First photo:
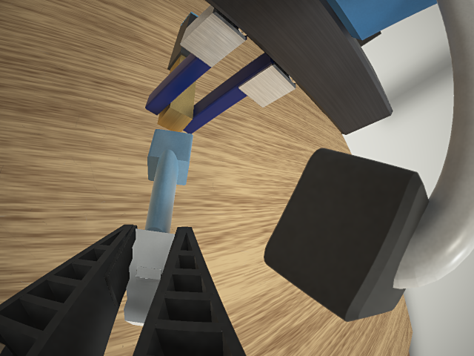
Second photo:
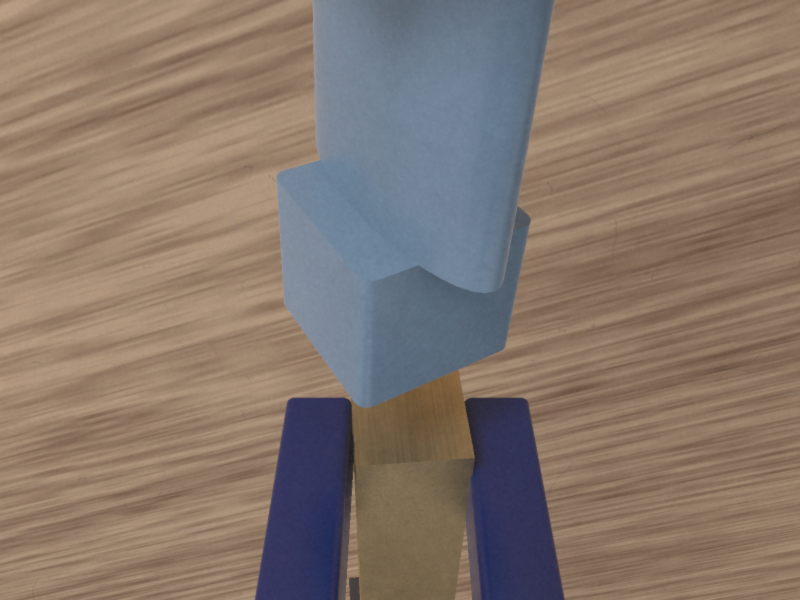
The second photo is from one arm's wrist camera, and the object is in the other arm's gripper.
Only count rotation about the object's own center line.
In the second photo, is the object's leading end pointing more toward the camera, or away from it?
away

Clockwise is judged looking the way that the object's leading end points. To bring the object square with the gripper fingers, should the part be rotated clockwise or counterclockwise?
counterclockwise

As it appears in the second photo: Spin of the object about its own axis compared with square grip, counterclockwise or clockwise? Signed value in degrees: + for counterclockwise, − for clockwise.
-13
